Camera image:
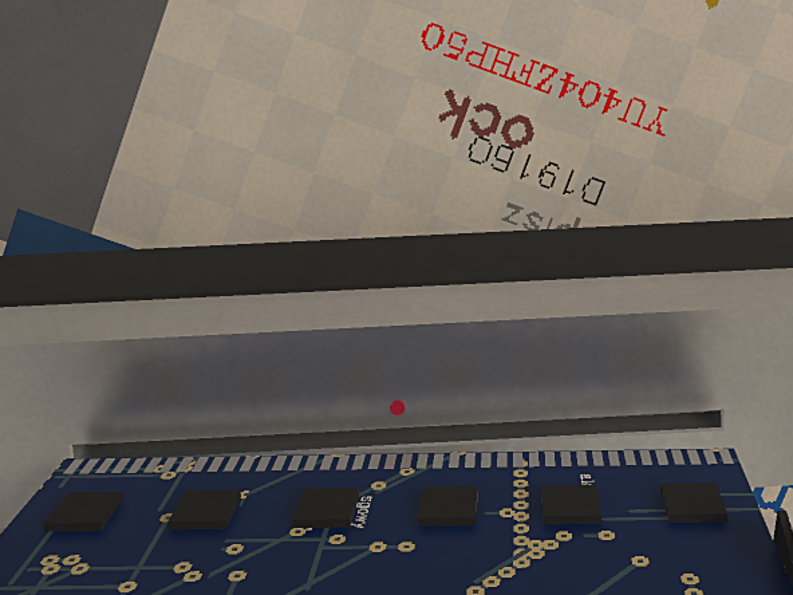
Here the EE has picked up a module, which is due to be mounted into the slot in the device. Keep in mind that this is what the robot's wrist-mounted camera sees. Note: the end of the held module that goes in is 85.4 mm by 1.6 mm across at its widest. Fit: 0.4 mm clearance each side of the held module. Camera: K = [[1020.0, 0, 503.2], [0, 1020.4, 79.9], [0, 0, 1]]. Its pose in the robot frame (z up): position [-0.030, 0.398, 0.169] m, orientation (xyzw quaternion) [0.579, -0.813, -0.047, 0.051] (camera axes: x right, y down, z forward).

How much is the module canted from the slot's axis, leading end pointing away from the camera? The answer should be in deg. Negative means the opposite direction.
-0.9

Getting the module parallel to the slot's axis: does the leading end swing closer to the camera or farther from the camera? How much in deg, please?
0.9 degrees farther

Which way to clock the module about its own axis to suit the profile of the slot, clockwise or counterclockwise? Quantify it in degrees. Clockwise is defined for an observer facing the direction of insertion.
1.1 degrees counterclockwise

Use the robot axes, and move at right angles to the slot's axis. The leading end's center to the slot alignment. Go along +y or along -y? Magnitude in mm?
0 mm

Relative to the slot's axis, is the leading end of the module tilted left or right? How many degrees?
2.2 degrees right

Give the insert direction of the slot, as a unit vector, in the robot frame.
[0.00, 0.00, -1.00]

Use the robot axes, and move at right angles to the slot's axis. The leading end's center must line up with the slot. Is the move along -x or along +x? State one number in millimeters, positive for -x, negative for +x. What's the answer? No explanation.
0

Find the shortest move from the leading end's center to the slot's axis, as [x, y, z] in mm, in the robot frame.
[0.3, 0.1, 0.0]

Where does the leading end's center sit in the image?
[398, 458]

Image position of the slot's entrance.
[399, 437]

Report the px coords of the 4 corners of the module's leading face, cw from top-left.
[81, 457], [717, 447], [717, 459], [82, 469]

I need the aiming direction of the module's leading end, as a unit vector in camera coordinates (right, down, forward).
[0.01, -0.14, 0.99]

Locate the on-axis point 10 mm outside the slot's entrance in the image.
[393, 476]

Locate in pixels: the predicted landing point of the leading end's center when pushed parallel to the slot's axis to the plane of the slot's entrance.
[401, 438]
